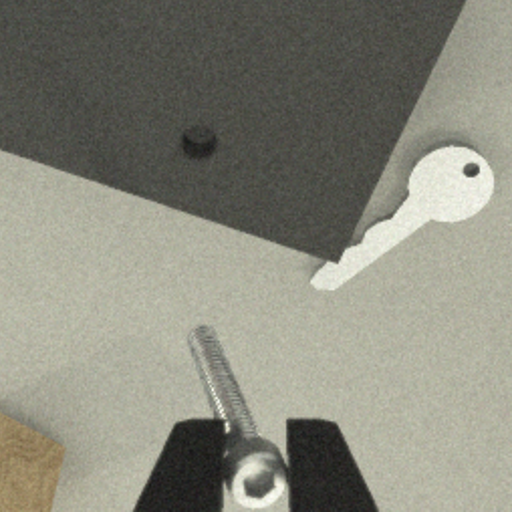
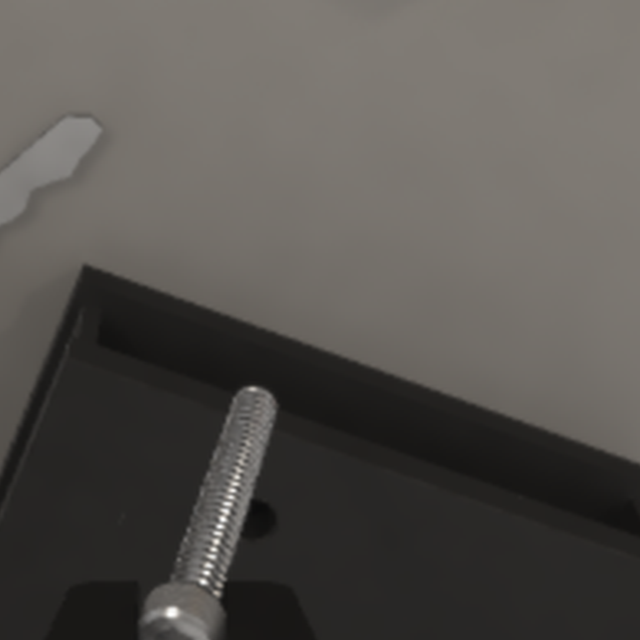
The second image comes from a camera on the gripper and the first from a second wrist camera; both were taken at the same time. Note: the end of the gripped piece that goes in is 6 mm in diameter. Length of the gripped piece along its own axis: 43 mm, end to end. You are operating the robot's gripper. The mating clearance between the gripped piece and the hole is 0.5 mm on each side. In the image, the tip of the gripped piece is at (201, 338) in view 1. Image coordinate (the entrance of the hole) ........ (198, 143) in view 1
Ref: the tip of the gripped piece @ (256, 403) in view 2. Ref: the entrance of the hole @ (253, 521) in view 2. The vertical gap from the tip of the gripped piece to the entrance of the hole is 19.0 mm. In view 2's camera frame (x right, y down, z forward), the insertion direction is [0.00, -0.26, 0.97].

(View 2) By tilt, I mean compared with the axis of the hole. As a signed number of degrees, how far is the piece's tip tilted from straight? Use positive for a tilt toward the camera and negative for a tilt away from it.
+6°
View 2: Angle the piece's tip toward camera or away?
away
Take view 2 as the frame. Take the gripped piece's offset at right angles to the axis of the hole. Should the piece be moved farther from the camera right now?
Yes
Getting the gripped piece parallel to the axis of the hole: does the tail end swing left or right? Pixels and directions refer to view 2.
Right
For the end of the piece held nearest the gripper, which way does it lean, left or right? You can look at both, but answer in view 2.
left
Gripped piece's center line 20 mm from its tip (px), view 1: (225, 397)
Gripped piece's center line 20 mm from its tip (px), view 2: (222, 504)
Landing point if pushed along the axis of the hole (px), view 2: (249, 337)
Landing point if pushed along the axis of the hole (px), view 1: (206, 279)
